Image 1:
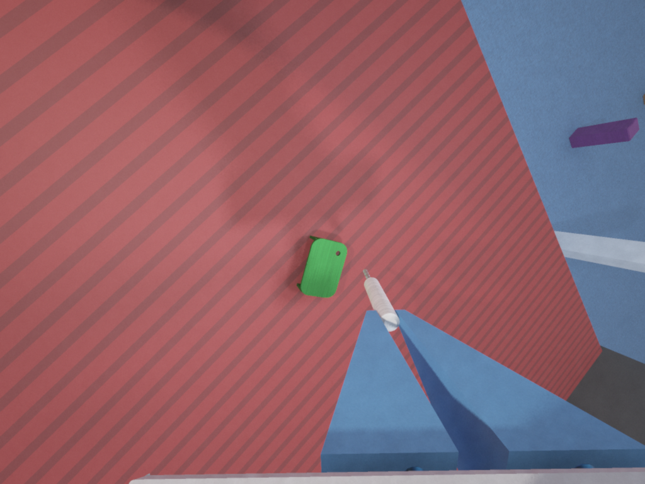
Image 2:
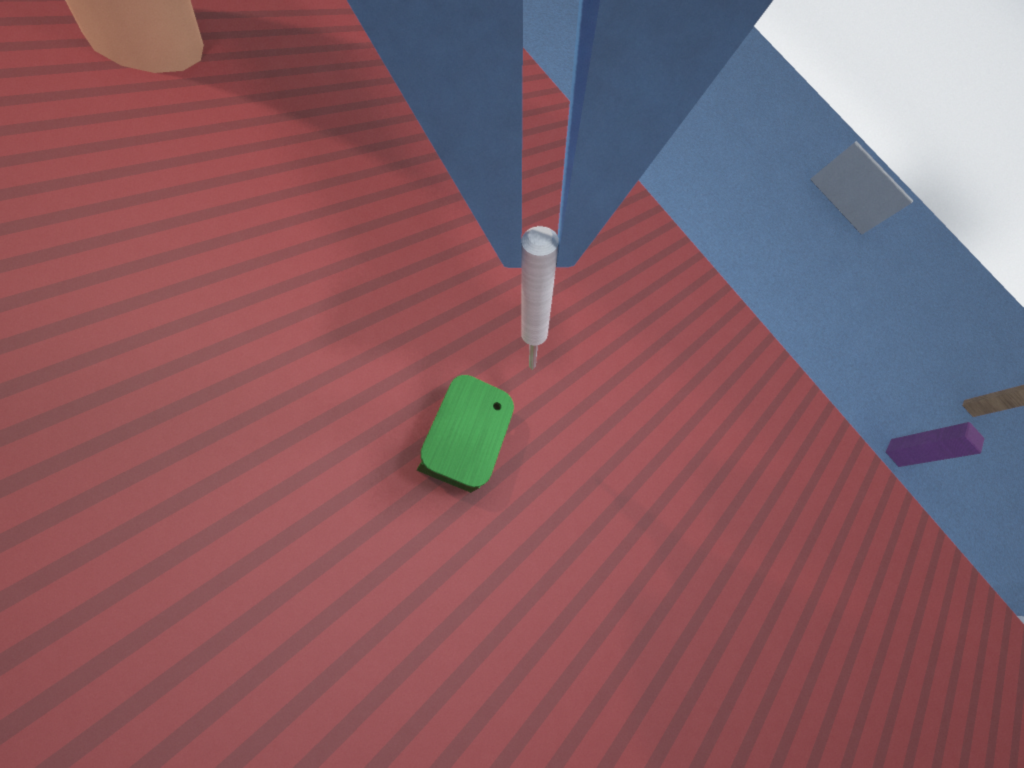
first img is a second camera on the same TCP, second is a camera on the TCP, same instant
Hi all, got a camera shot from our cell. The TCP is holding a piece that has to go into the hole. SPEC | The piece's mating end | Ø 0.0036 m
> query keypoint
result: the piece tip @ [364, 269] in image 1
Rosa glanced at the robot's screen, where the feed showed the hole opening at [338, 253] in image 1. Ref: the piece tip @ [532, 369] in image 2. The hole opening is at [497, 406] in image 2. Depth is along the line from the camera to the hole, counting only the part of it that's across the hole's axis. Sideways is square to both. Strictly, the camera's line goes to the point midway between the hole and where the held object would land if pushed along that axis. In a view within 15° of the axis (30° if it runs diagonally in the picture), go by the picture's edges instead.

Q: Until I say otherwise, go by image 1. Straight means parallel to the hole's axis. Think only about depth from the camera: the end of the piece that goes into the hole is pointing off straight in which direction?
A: Away from the camera
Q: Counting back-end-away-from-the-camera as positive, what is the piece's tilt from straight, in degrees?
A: -18 degrees
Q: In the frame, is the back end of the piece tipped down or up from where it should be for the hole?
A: down
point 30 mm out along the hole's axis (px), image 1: [350, 260]
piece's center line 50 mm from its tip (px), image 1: [375, 291]
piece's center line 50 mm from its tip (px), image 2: [535, 315]
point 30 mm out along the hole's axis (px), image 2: [513, 389]
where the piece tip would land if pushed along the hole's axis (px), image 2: [496, 407]
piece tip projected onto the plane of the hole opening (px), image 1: [337, 254]
